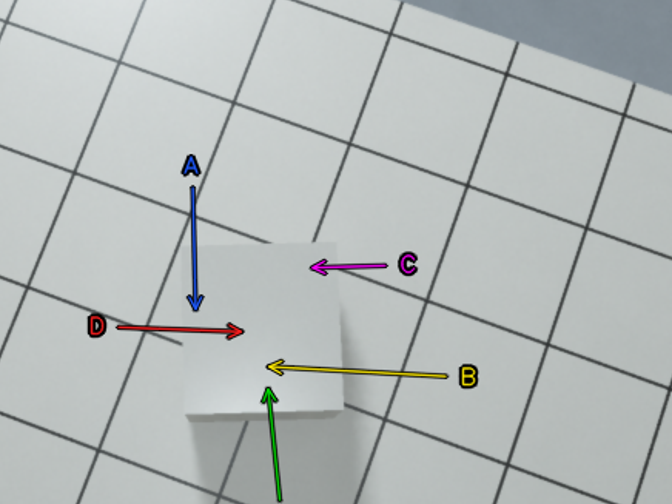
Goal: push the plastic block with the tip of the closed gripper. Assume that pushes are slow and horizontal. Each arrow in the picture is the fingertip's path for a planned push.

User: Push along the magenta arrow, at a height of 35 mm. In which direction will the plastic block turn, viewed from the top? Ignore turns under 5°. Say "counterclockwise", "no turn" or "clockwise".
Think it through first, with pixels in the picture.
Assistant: The push goes from (385, 265) to (312, 267).
In the picture, it goes mostly left.
The center of mass is at (260, 335).
The push's line passes above the center of mass.
Pushing left, above the center of mass, turns it counterclockwise.
Answer: counterclockwise
